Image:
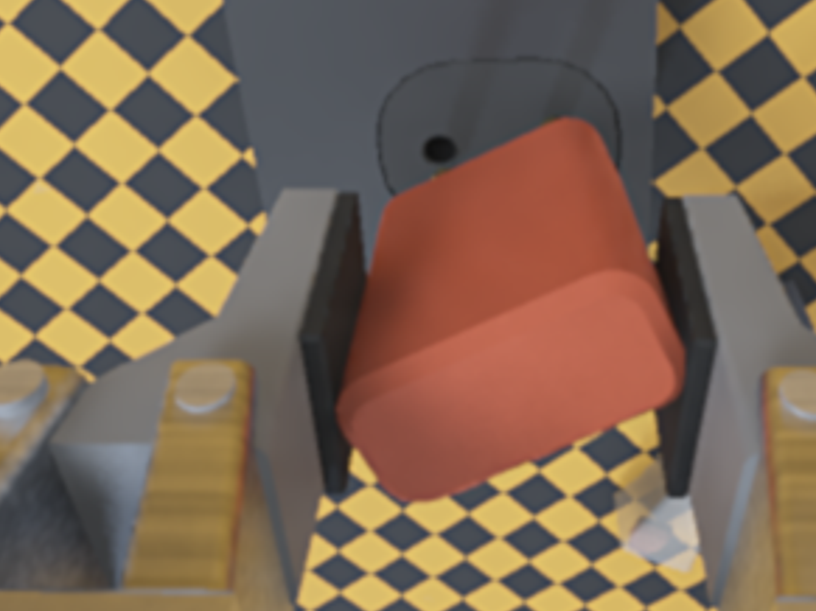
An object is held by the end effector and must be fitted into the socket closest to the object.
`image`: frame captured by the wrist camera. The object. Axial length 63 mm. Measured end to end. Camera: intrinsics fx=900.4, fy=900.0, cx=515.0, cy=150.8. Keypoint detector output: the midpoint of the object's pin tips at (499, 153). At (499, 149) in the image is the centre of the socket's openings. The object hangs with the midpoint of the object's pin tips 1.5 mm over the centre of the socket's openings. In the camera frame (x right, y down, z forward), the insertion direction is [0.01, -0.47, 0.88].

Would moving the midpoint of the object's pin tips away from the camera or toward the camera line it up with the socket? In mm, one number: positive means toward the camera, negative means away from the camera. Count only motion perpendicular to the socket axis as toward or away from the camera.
0

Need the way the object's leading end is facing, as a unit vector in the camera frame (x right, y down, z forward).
[-0.04, -0.36, 0.93]

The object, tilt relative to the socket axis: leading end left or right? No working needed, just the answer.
Left

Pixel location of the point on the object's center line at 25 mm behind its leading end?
(502, 222)

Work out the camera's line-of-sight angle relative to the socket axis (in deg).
28

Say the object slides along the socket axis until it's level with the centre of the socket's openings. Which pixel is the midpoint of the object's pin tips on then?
(499, 149)

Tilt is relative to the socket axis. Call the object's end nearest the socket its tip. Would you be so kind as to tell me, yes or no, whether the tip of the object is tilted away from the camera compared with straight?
Yes

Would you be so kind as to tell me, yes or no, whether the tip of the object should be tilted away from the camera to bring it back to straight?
No

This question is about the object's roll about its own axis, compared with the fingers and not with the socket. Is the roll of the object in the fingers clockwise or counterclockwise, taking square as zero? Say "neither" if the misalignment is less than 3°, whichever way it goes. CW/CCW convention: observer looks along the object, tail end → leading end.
Counterclockwise

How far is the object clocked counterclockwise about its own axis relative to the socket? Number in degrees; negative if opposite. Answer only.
+24

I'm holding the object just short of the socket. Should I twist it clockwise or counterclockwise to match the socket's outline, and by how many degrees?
Clockwise, 24 degrees.
